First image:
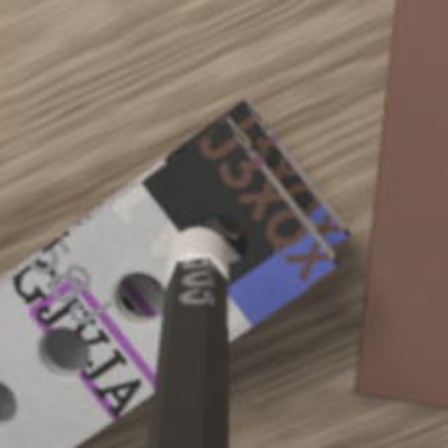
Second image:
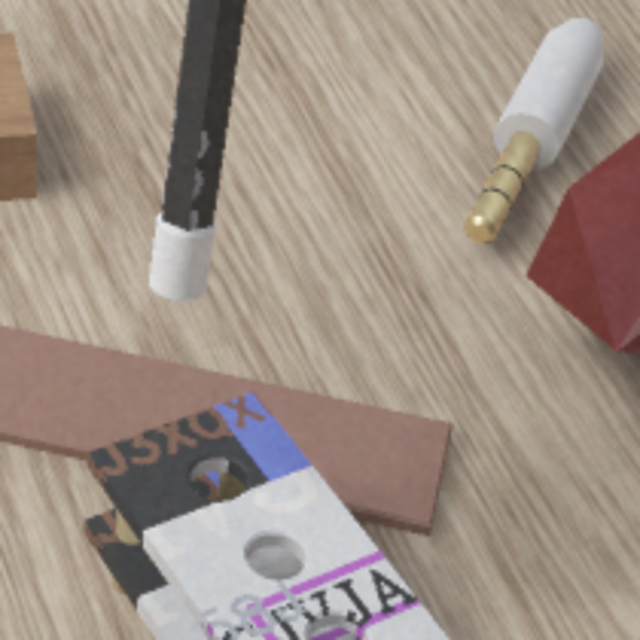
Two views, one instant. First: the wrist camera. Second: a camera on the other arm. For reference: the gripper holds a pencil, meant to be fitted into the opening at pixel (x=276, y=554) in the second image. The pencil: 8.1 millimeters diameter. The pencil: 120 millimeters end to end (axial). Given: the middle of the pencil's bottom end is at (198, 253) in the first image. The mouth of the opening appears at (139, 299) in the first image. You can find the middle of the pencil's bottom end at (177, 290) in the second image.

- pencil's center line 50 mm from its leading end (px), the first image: (189, 419)
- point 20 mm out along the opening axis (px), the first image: (106, 345)
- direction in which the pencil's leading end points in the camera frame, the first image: [0.01, -0.24, 0.97]
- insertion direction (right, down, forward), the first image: [0.20, -0.21, 0.96]
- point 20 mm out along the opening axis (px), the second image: (291, 462)
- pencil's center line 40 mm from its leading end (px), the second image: (213, 25)
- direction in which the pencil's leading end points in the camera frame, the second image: [-0.14, 0.77, 0.62]
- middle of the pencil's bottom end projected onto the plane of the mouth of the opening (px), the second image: (162, 450)
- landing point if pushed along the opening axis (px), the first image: (241, 189)

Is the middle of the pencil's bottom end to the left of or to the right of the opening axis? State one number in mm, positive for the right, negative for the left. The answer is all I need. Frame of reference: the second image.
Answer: -18.8

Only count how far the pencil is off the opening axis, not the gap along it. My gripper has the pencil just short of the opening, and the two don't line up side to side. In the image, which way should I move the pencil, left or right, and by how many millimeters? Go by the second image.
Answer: Right, 18.8 mm

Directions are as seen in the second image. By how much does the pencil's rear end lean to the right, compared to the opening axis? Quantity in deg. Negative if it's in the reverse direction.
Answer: 2

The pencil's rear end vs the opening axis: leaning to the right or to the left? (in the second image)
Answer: right

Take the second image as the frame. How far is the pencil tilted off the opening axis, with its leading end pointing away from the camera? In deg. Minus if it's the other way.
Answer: -11

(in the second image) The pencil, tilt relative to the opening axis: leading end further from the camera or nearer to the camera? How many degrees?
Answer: nearer, 11 degrees

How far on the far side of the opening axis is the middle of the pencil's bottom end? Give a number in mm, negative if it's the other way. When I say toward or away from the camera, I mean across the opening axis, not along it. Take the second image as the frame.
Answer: 17.6

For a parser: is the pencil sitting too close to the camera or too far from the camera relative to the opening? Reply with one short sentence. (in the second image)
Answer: It is too far from the camera.

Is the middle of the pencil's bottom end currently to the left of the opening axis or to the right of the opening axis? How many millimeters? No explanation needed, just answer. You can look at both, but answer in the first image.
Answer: right, 16.7 mm

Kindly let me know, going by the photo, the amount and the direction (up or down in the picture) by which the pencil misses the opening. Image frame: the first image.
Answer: Up, 19.6 mm

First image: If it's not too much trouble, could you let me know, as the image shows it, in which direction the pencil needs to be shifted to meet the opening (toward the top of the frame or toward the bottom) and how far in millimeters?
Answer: Toward the bottom of the frame, 19.6 mm
